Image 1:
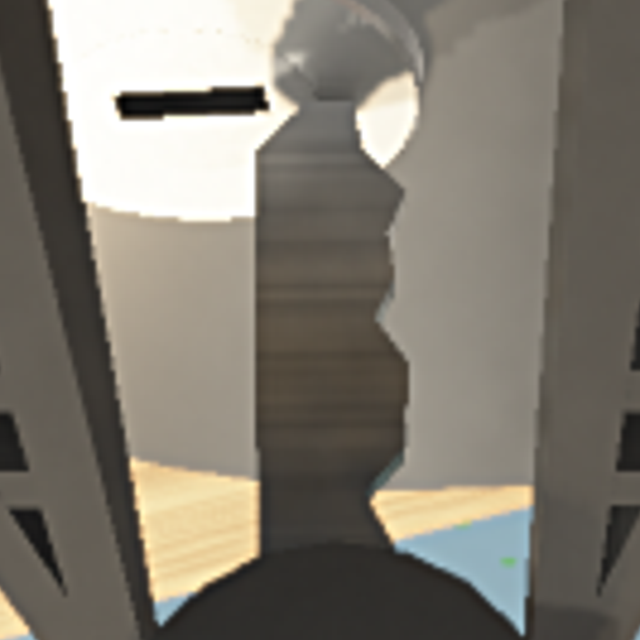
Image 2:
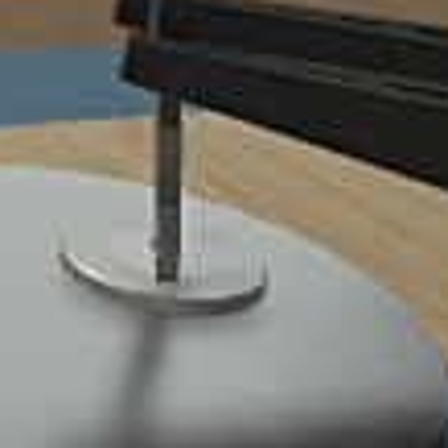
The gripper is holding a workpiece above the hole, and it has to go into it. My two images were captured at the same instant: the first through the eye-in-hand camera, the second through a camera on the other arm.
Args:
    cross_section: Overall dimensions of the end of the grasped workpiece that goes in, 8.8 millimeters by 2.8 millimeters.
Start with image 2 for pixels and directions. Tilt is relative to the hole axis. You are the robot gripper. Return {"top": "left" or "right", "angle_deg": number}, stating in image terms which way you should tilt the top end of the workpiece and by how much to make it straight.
{"top": "right", "angle_deg": 8}
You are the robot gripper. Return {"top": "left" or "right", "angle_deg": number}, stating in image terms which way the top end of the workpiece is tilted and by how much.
{"top": "left", "angle_deg": 8}
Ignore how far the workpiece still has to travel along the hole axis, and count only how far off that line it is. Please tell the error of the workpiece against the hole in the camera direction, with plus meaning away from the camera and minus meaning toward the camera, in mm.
-8 mm
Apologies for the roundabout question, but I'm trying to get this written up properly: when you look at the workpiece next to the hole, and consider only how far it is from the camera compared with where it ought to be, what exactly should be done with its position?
Move it farther from the camera
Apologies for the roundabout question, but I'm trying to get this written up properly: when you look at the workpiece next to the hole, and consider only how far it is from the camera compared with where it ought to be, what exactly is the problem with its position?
It's too close to the camera
